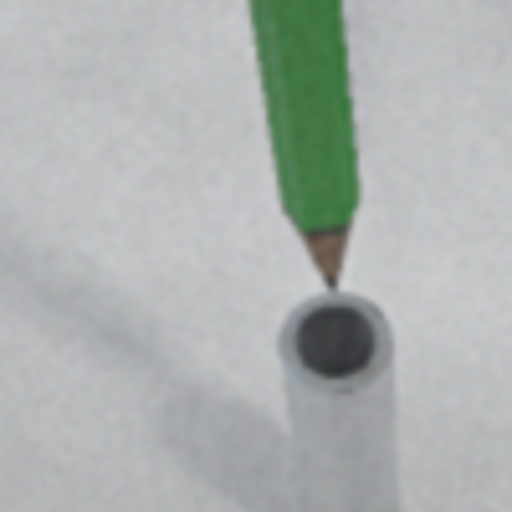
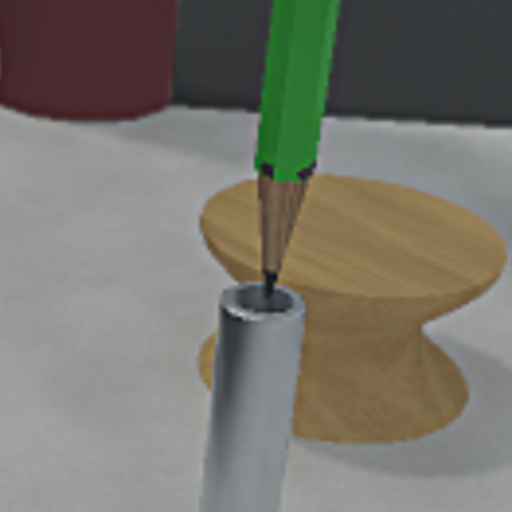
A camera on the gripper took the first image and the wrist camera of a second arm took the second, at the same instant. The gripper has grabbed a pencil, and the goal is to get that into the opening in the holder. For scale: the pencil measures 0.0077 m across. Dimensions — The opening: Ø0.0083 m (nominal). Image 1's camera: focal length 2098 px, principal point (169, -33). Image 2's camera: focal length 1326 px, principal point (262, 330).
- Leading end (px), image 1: (332, 289)
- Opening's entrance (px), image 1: (335, 340)
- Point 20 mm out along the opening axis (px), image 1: (325, 246)
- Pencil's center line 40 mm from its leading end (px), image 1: (304, 75)
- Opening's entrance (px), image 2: (263, 299)
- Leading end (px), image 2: (267, 298)
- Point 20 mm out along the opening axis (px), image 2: (280, 155)
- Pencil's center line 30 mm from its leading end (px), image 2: (297, 69)
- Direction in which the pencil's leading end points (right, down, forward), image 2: [-0.12, 0.89, 0.45]
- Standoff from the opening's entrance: 2.4 mm
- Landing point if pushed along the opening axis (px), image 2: (265, 314)
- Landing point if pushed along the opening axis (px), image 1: (333, 300)
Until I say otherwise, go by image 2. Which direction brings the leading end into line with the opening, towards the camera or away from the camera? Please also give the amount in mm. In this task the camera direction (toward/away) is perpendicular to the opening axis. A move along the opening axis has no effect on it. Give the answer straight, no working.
Away, 4.5 mm
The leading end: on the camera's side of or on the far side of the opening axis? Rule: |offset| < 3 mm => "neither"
Camera's side
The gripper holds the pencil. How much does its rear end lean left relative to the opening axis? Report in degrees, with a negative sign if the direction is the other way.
-1
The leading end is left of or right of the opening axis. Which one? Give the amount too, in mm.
Right, 0.5 mm
